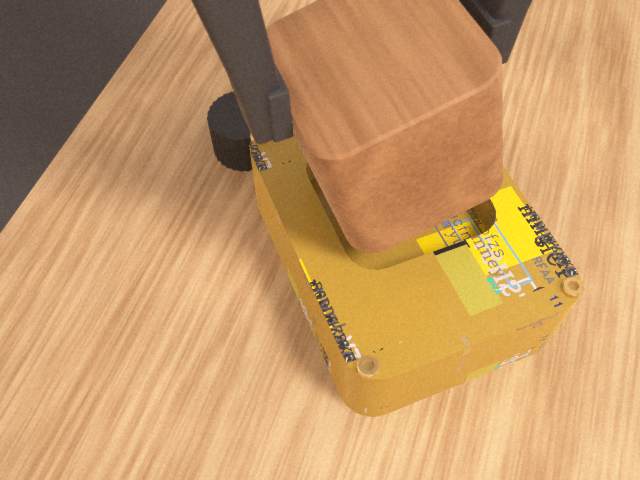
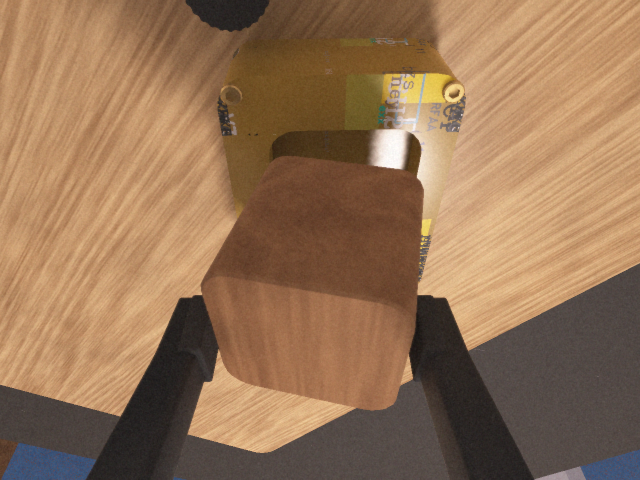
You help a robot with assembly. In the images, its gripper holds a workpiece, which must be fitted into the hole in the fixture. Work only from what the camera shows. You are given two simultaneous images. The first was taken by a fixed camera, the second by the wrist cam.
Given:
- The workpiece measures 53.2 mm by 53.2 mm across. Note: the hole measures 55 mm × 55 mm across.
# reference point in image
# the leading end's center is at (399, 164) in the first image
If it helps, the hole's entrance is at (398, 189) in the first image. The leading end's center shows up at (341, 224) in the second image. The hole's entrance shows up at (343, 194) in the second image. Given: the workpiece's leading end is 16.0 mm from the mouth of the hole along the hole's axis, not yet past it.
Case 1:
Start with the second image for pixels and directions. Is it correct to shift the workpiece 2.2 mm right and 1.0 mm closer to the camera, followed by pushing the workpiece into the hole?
Not yet. Swing the workpiece's tail end 14.4° right and 2.2° farther from the camera, pivoting on its leading end. Then make that move, and slide it straight in.
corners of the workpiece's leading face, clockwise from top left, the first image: (301, 144), (433, 78), (510, 187), (360, 261)
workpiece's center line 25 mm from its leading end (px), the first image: (387, 118)
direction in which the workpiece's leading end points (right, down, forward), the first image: [0.24, 0.44, 0.86]
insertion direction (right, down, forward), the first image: [0.01, 0.54, 0.84]
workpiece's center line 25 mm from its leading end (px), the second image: (326, 273)
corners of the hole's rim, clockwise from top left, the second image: (266, 131), (426, 128), (403, 243), (277, 246)
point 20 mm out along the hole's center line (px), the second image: (347, 228)
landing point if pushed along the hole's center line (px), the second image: (338, 197)
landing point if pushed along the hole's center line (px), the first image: (395, 193)
